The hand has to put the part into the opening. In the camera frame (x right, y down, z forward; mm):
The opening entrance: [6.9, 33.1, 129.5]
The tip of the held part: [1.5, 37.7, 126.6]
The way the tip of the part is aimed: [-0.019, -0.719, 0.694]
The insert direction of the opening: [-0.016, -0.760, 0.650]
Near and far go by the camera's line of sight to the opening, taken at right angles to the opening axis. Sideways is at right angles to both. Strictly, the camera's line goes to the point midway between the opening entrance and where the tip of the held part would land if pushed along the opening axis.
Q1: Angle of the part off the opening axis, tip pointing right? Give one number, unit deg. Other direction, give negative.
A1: -0.3

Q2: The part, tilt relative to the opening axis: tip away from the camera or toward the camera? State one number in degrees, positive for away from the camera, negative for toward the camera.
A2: 3.4

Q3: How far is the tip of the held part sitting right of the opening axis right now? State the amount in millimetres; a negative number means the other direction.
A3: -5.5

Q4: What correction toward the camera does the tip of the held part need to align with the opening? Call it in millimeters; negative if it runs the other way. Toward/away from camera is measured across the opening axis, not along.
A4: 0.6
